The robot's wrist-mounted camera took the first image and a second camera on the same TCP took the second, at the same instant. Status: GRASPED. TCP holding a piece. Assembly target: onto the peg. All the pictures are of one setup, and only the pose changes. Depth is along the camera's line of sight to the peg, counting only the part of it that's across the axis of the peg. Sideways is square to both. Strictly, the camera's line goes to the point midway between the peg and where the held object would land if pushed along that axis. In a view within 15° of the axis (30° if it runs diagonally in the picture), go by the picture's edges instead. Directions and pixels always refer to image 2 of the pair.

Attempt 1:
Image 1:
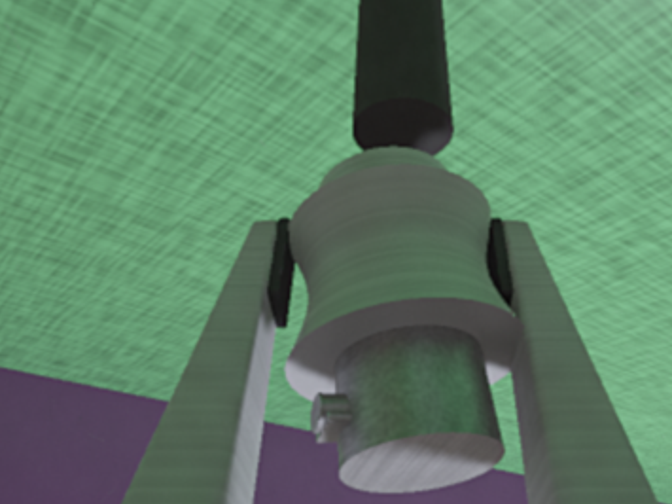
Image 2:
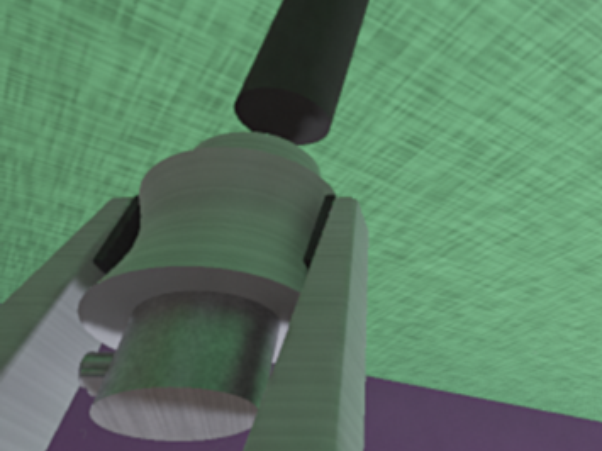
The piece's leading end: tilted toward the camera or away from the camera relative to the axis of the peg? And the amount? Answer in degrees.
away, 8°
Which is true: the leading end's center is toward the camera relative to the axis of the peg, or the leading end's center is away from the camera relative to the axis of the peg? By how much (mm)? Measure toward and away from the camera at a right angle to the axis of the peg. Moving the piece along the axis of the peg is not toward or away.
away, 5 mm
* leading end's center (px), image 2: [257, 173]

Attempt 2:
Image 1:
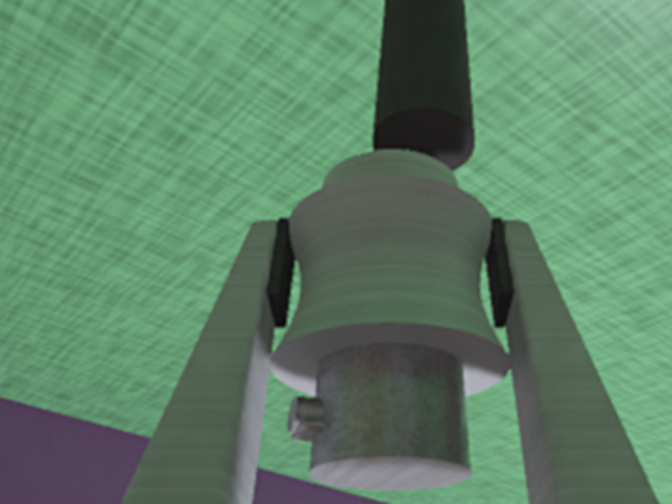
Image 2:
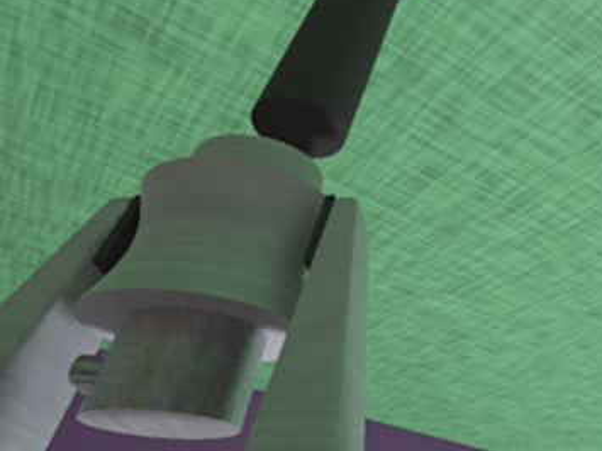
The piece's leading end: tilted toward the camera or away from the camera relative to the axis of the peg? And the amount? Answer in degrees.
toward, 2°
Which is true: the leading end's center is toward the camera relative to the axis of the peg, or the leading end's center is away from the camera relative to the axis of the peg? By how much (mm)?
away, 6 mm
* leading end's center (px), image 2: [260, 170]

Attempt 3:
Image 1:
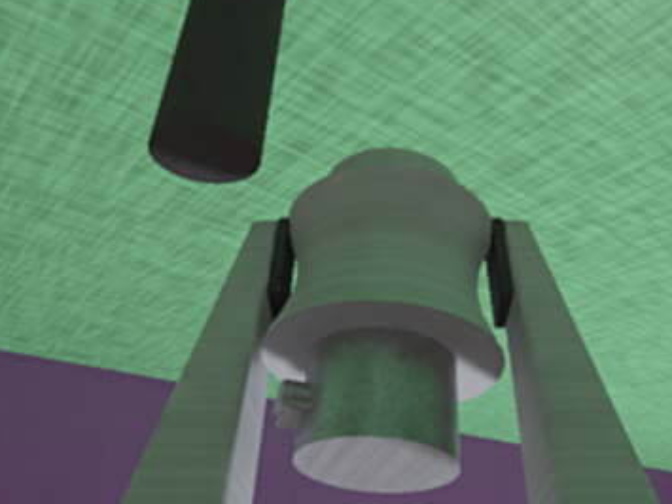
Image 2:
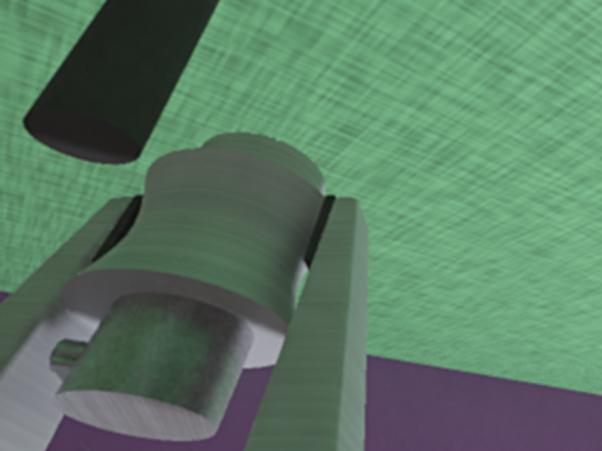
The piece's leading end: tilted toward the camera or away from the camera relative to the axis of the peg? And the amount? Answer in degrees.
away, 5°
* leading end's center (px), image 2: [264, 172]

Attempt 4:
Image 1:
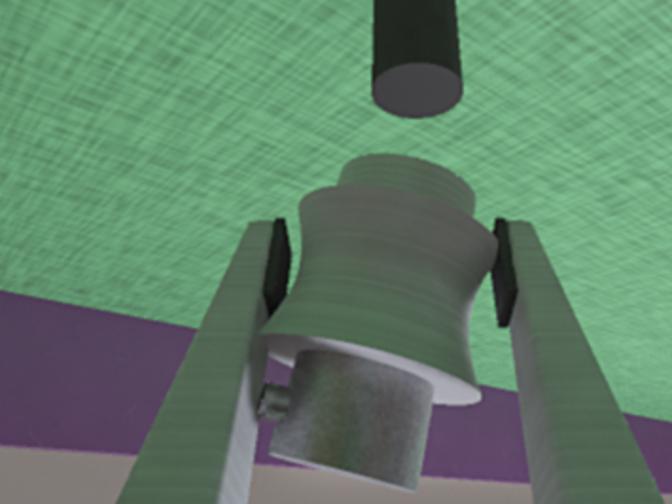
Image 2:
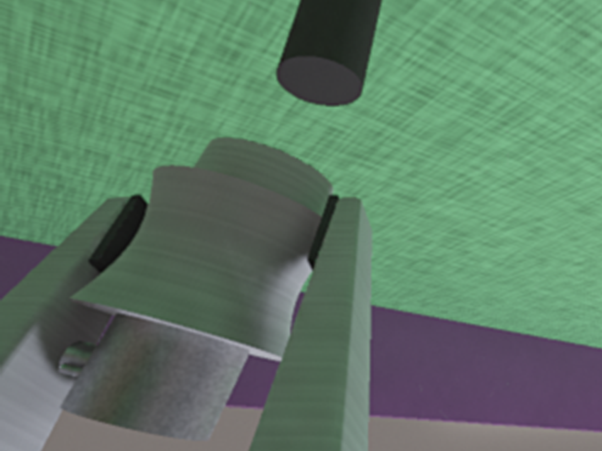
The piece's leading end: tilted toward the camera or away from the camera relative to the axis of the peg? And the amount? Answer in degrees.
toward, 7°
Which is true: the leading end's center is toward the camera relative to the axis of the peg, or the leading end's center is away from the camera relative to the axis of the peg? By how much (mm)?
toward, 3 mm
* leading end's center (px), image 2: [273, 168]

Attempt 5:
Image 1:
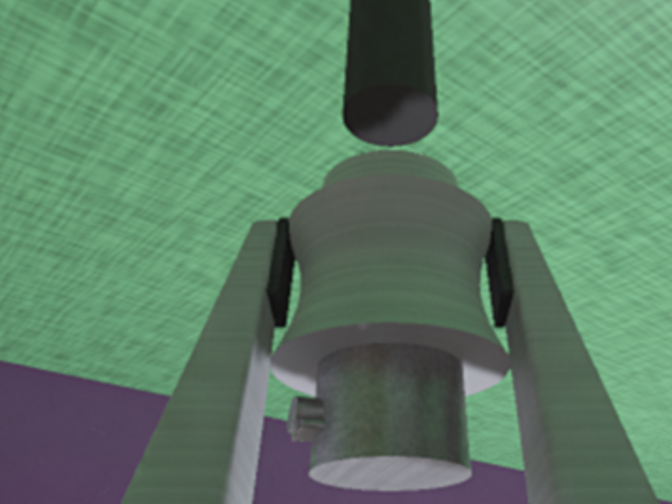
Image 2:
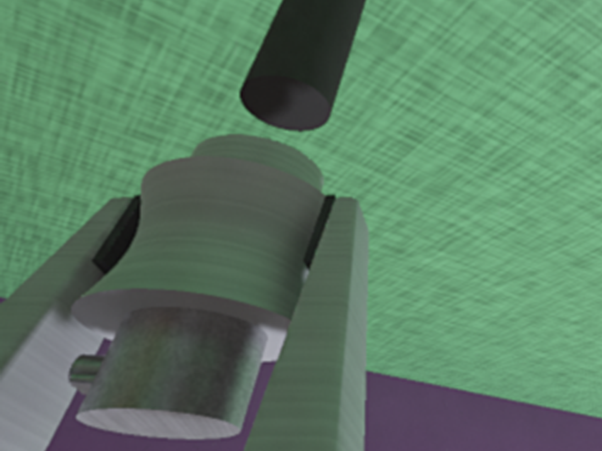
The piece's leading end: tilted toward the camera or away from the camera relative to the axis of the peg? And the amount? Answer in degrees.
0°
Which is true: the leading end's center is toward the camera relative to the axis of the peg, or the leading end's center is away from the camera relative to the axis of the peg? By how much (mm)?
0 mm
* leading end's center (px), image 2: [260, 170]

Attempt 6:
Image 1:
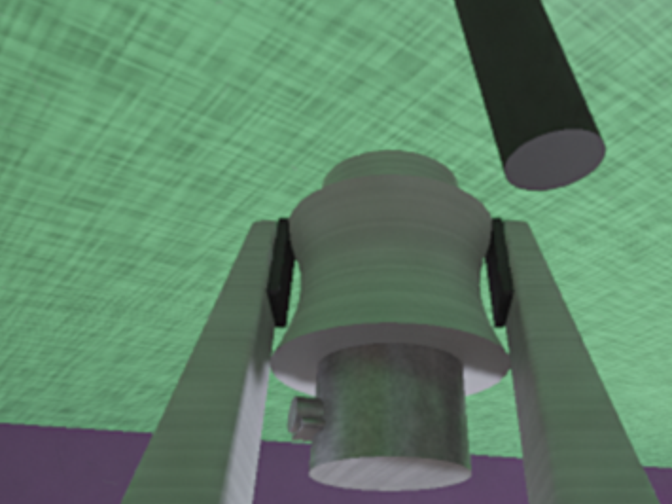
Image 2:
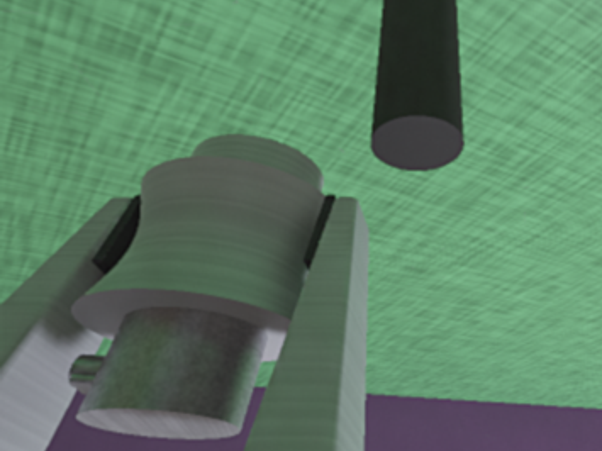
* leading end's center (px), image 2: [260, 170]
